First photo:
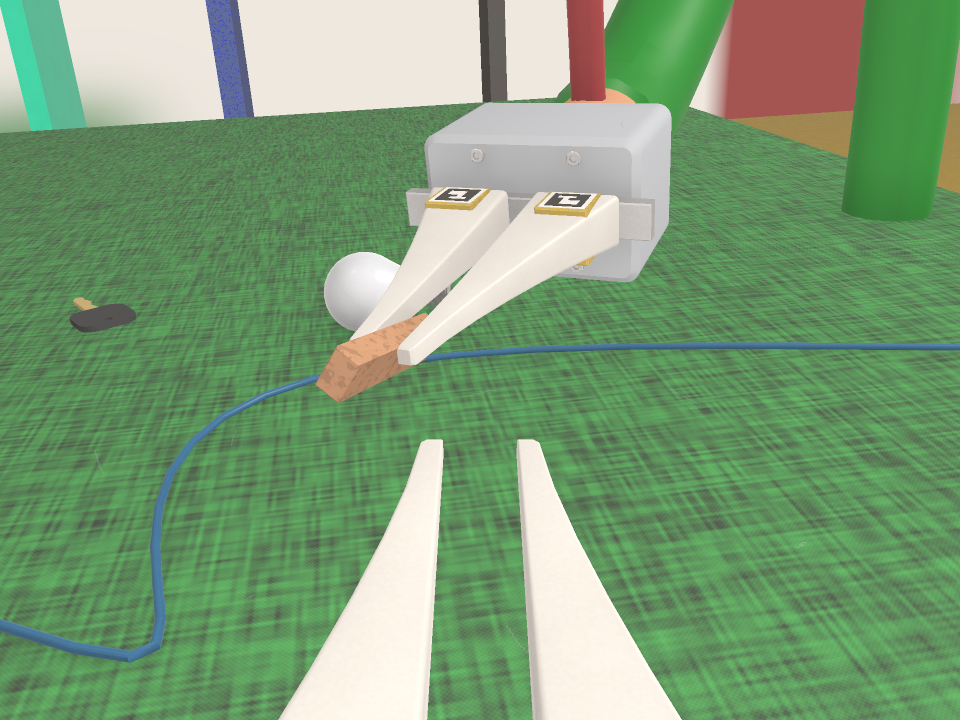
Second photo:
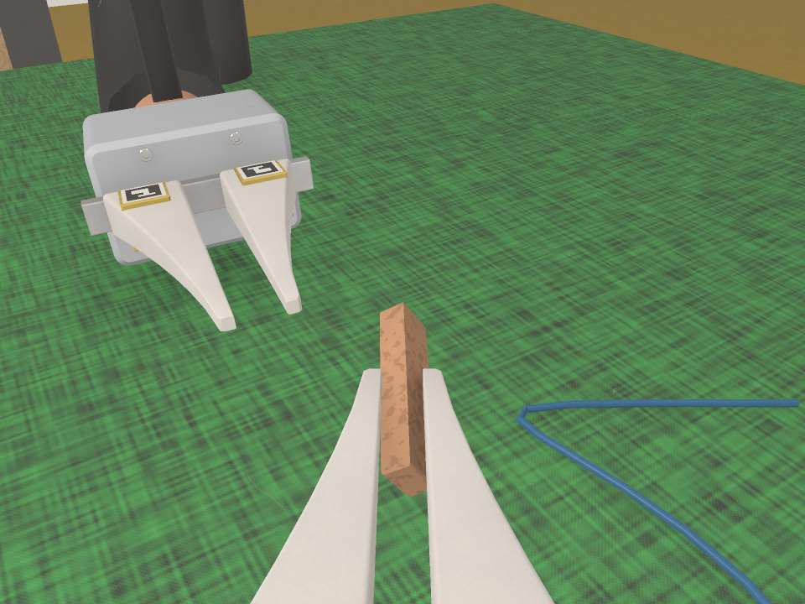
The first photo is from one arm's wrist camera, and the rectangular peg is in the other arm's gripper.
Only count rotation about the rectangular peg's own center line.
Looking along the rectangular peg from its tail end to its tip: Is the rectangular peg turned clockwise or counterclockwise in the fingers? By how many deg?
31° counterclockwise

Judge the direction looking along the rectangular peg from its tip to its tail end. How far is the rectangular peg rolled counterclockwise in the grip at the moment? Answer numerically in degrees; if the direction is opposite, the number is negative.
-31

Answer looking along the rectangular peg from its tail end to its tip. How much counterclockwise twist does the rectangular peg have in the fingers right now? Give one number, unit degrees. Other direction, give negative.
31
